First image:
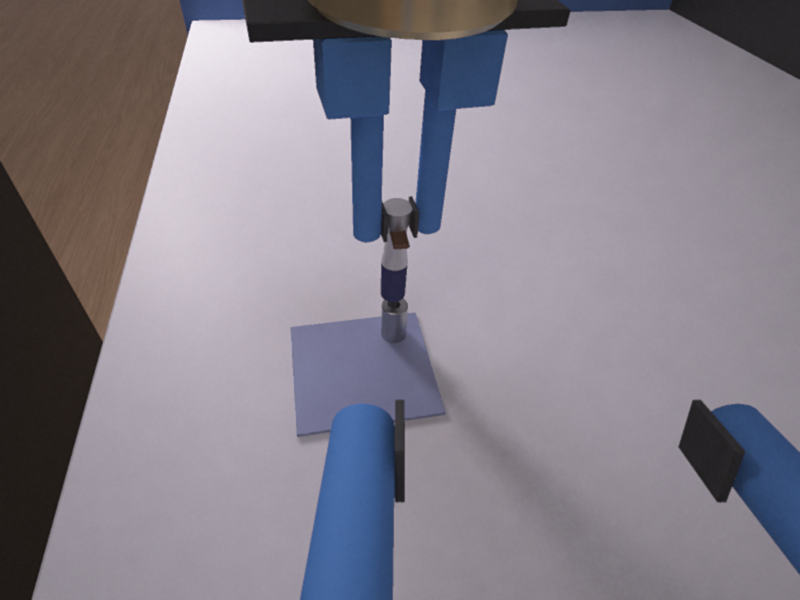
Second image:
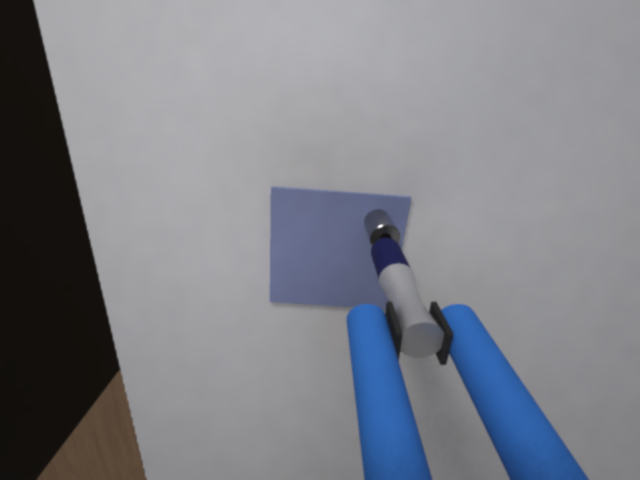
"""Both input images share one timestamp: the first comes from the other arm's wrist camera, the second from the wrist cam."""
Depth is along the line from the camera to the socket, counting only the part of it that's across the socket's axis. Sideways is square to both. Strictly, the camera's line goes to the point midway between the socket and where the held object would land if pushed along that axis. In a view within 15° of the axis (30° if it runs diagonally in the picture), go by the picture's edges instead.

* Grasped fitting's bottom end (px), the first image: (392, 304)
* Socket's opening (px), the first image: (394, 304)
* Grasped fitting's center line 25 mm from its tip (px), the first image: (393, 272)
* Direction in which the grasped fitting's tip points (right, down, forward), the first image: [-0.05, 0.68, 0.73]
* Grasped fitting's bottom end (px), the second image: (382, 242)
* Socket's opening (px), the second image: (385, 239)
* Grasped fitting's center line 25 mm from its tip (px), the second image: (392, 268)
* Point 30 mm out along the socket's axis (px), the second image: (399, 267)
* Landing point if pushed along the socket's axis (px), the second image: (381, 241)
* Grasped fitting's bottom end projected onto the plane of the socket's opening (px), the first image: (392, 306)
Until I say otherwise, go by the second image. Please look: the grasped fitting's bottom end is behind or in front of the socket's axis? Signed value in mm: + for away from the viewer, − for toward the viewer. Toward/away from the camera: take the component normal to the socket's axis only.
0
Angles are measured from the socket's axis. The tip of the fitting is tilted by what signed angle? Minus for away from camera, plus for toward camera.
+2°
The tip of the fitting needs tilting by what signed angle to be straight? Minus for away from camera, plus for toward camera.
-2°
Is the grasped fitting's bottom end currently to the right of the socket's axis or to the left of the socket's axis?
Left
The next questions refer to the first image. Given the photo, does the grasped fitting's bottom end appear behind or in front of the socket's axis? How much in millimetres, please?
In front, 2 mm
